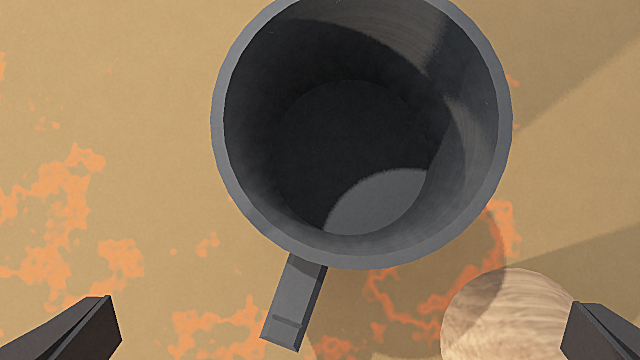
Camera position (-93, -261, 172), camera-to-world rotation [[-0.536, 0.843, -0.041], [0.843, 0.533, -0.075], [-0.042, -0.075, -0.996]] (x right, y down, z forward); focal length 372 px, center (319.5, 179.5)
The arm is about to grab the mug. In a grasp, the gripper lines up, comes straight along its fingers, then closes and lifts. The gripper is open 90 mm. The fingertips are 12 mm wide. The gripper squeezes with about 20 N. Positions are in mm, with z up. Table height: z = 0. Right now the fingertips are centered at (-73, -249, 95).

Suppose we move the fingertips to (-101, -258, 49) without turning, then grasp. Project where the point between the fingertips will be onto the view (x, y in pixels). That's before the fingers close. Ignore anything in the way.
(357, 192)

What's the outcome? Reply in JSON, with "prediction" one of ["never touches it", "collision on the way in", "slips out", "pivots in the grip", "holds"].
{"prediction": "holds"}

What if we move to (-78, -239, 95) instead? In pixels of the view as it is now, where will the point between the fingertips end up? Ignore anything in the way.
(392, 330)

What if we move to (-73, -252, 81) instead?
(325, 296)

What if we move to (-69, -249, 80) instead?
(324, 319)

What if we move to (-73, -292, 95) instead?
(161, 205)

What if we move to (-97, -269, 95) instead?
(315, 172)

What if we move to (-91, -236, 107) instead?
(454, 294)

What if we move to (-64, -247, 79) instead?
(321, 340)
